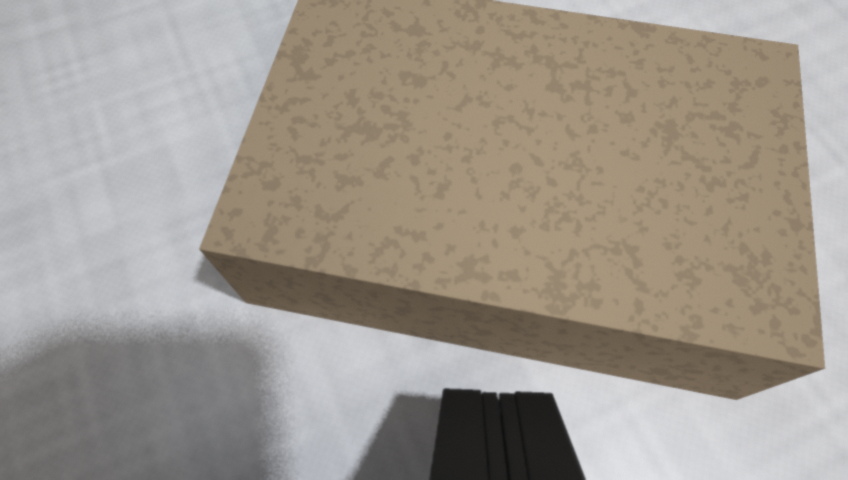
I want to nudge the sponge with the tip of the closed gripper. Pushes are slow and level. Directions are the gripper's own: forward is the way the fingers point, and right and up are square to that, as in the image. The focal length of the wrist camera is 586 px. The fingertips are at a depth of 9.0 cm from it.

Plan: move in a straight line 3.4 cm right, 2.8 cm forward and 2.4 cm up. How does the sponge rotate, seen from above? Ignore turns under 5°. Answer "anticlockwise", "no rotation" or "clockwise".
anticlockwise
